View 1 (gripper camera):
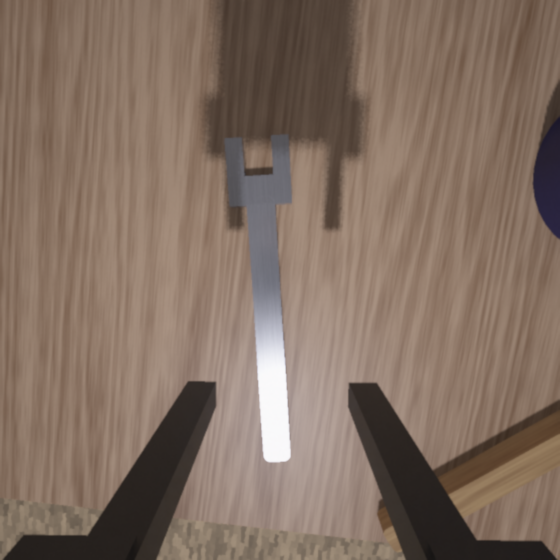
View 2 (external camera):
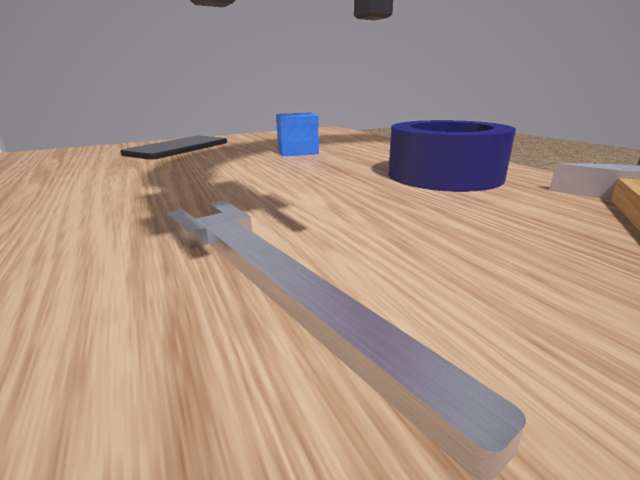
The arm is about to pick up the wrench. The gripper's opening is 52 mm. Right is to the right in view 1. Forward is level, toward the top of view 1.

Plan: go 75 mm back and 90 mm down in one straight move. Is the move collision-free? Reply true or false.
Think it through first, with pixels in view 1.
Path of the gripper's tip: (282, 392) to (282, 439)
Height above the table: 113 mm to 24 mm
Nothing is in the way.
Answer: true
